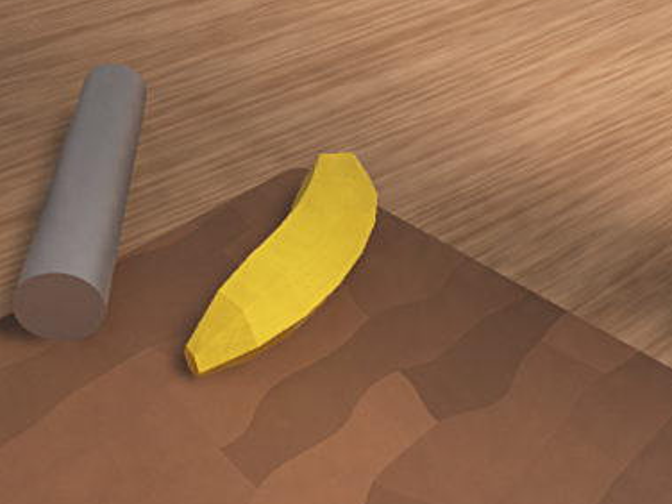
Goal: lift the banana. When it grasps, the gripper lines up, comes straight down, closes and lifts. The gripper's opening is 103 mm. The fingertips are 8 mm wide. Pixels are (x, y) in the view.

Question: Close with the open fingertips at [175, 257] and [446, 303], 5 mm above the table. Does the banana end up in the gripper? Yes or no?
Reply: Yes
